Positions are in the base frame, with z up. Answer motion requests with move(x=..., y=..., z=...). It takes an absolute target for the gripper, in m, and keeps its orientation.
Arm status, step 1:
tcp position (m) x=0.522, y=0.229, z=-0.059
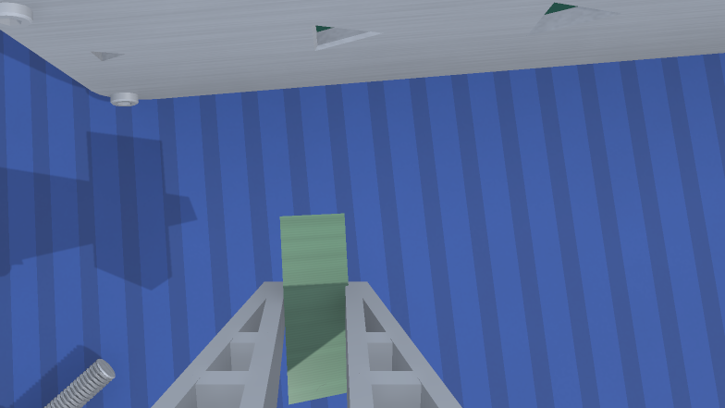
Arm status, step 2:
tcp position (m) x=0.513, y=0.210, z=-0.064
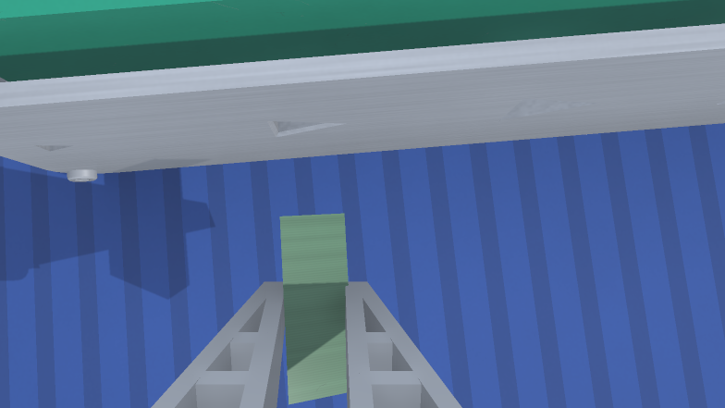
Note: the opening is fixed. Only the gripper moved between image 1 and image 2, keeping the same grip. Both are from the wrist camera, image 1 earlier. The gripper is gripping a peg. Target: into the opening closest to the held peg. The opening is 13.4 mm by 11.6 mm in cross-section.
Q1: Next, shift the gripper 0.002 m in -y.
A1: move(x=0.513, y=0.208, z=-0.064)
